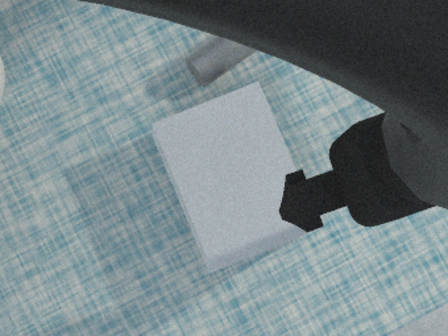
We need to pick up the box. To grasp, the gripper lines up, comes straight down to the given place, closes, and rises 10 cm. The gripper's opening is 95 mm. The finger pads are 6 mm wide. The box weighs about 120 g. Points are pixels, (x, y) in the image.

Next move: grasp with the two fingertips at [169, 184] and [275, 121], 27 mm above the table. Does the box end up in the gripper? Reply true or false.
true
